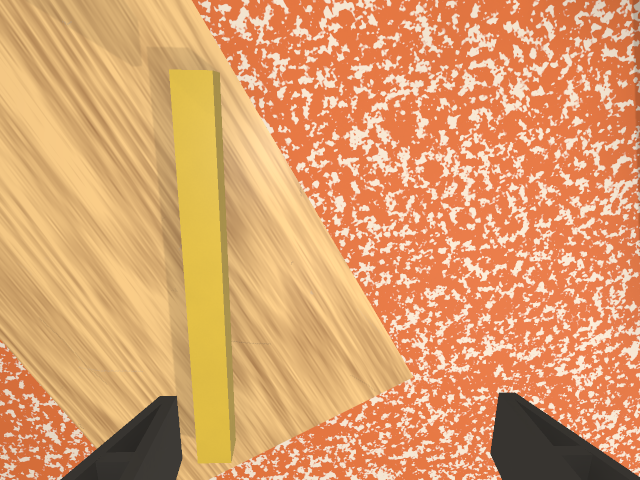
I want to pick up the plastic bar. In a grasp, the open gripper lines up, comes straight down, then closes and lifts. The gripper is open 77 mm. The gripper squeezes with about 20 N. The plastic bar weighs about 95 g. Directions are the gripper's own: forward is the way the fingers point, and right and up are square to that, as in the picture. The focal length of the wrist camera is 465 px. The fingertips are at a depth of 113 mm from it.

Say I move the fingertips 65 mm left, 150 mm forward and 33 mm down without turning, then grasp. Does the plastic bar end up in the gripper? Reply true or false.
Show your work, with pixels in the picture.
Open fingertips: (136, 299) and (273, 298)
Their height above the table: 23 mm
Way in: clear.
Between the pads: nothing. They close 2 mm short of it.
Answer: false

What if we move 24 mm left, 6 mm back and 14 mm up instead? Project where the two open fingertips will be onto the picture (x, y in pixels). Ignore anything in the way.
(54, 392) and (405, 389)

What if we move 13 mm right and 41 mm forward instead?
(251, 342) and (484, 340)

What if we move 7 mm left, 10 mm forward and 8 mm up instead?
(160, 376) and (457, 374)

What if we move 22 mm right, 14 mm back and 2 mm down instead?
(268, 477) and (616, 471)
